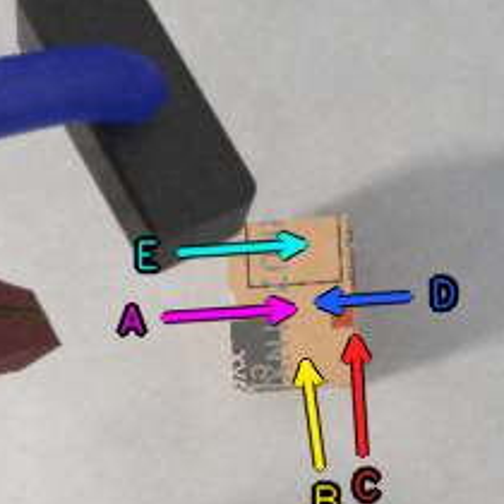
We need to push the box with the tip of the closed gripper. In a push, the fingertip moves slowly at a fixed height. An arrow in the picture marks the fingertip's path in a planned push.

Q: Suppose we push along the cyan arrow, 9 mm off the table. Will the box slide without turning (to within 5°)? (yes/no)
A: no
